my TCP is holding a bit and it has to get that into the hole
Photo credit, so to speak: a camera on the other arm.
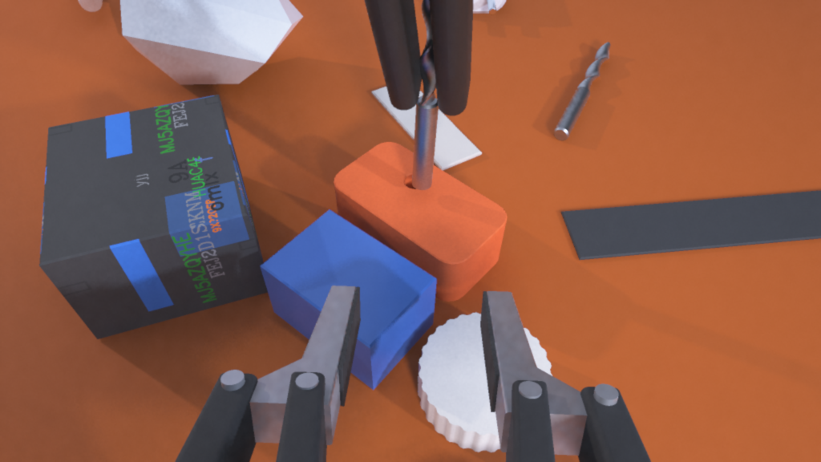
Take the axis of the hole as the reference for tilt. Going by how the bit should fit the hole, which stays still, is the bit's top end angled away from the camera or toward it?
The top end is angled 1.6 degrees away from the camera.
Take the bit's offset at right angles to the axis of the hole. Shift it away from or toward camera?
Away
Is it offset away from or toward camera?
Toward
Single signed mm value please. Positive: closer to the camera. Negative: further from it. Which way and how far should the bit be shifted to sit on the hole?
-6
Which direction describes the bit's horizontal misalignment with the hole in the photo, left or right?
Right
